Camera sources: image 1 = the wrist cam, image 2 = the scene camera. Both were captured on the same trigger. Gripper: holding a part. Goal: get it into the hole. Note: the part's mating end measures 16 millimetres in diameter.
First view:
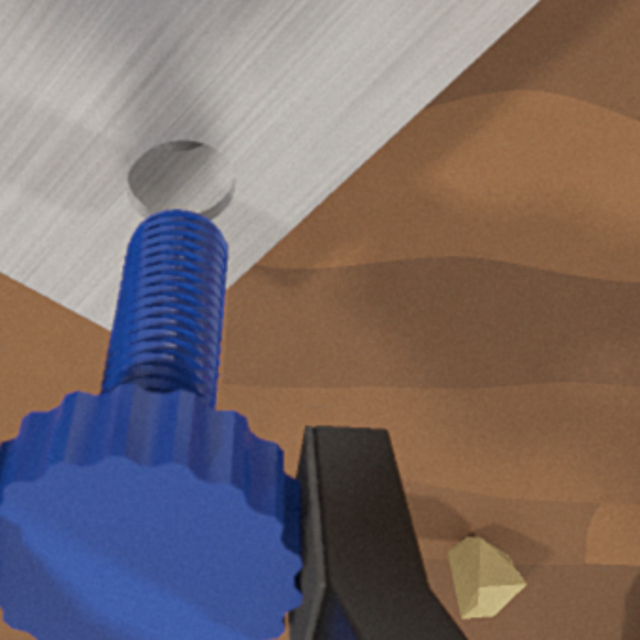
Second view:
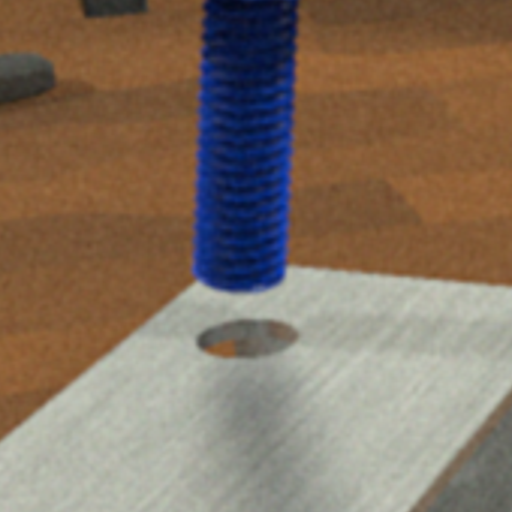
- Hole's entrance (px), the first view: (180,185)
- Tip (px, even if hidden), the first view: (177,249)
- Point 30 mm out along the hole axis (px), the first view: (183,316)
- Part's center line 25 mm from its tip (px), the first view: (164,350)
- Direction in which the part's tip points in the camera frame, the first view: [0.16, -0.66, 0.73]
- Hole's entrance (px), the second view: (247,338)
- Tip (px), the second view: (239,274)
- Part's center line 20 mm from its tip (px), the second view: (244,163)
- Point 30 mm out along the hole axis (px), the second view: (234,165)
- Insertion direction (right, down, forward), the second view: [0.08, 0.95, 0.30]
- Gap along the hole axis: 9 mm
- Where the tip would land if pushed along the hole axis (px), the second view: (243,326)
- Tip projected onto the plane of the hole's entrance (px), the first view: (177,212)

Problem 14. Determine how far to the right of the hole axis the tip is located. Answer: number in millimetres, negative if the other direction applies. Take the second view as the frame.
-1

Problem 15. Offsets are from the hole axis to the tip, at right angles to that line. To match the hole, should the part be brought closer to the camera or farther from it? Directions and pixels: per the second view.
Closer

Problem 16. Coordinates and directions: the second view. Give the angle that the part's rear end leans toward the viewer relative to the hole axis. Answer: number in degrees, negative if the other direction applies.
5

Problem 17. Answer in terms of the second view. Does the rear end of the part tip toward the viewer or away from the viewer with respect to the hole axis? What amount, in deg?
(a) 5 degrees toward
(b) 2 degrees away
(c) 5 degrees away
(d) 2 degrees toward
a

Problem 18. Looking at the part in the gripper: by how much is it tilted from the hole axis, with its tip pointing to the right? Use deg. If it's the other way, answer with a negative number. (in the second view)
-6
